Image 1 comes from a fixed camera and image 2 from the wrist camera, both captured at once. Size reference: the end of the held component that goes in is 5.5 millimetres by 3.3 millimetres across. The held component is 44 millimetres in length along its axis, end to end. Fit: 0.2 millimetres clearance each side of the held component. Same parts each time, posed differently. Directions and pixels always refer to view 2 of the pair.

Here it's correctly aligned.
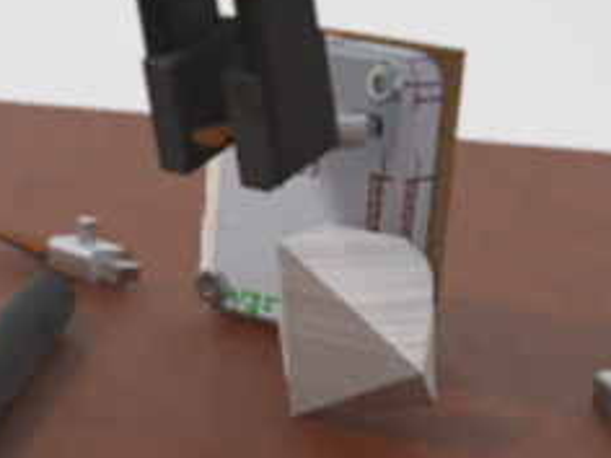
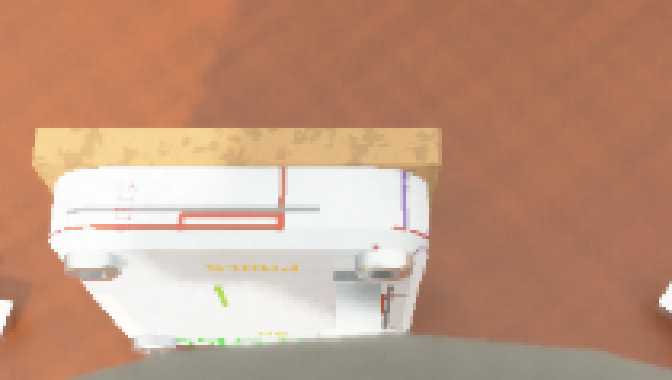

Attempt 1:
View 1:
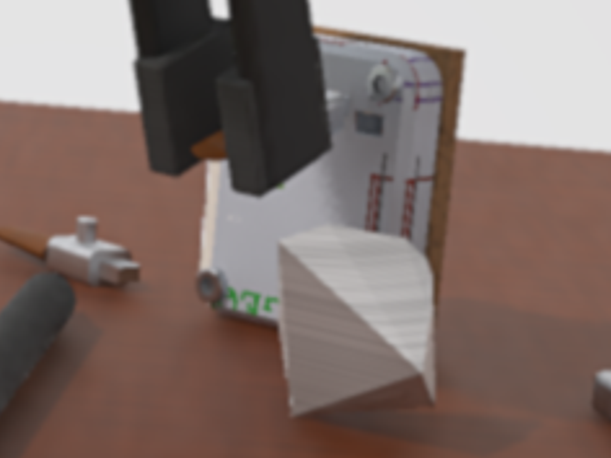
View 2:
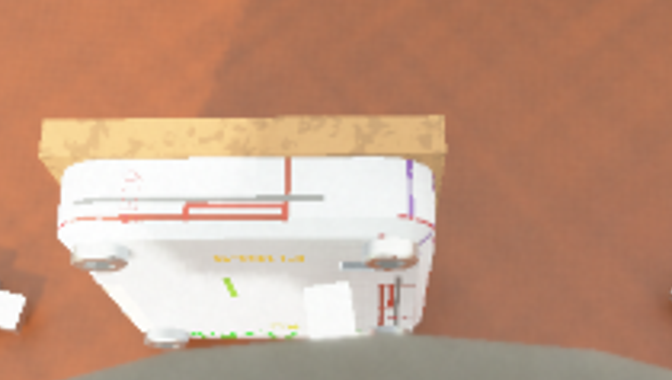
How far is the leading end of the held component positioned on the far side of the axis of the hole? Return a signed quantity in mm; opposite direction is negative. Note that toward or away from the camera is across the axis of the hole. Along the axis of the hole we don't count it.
-3
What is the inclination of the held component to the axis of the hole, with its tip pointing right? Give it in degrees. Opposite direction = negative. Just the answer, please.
-8
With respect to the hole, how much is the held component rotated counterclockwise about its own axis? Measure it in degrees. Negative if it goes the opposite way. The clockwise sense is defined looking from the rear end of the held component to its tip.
-1
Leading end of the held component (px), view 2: (325, 286)

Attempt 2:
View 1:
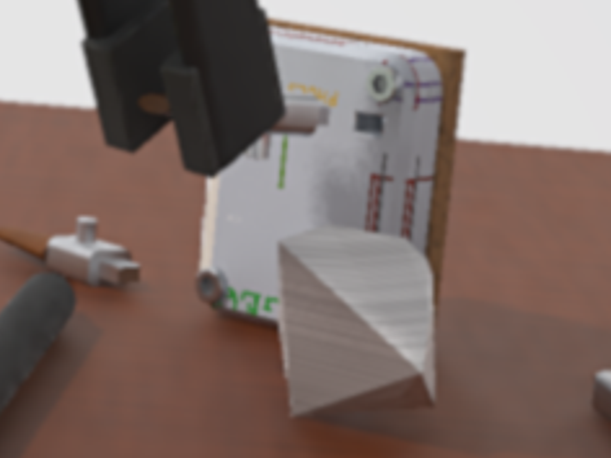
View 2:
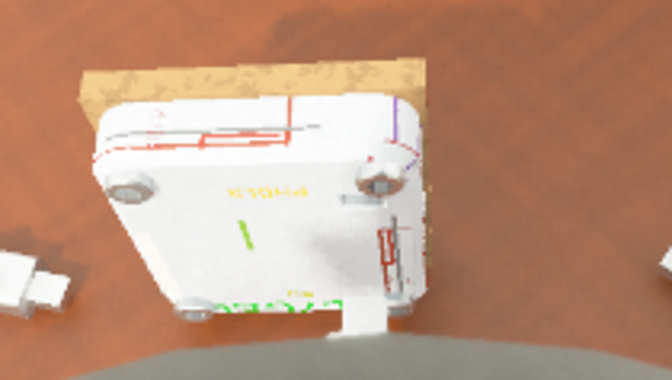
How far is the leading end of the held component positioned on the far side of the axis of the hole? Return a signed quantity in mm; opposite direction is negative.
-3
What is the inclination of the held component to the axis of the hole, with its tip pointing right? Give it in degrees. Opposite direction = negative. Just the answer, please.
+1
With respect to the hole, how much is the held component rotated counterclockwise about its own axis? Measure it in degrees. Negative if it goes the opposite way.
+2
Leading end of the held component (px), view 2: (365, 301)

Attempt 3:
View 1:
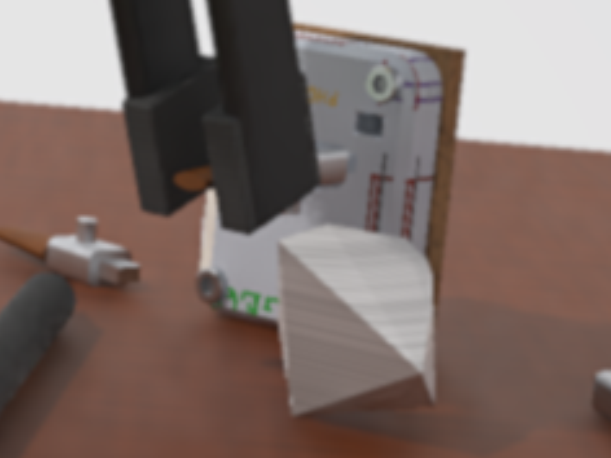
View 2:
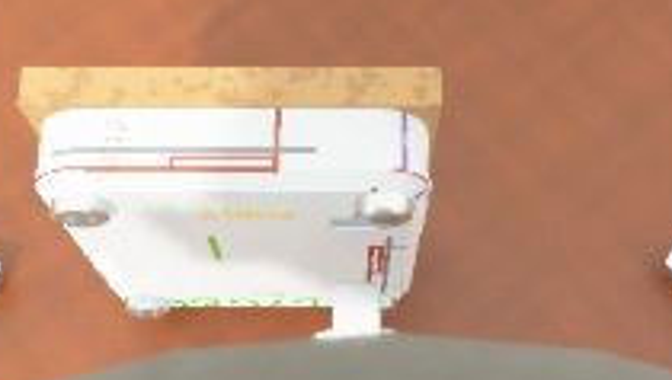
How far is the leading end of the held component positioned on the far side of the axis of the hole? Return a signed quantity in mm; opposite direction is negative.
+6
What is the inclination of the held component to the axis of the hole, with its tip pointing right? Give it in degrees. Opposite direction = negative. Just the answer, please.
-1
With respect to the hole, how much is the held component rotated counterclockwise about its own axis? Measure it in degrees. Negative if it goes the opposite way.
0
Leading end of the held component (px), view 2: (355, 286)

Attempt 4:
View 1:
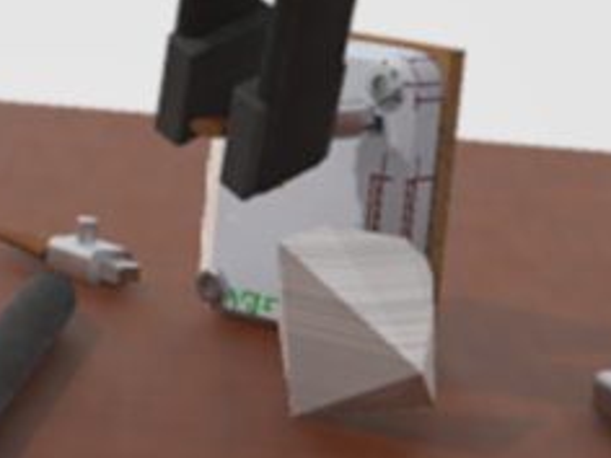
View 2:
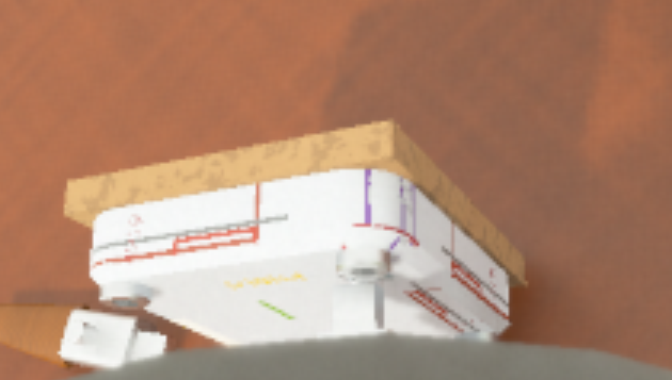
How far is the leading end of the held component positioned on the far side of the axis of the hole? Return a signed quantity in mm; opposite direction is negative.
-2
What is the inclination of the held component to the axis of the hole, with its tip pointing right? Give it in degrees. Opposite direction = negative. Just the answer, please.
0
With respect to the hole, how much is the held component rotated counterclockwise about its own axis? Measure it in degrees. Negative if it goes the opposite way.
-4
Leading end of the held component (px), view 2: (358, 286)
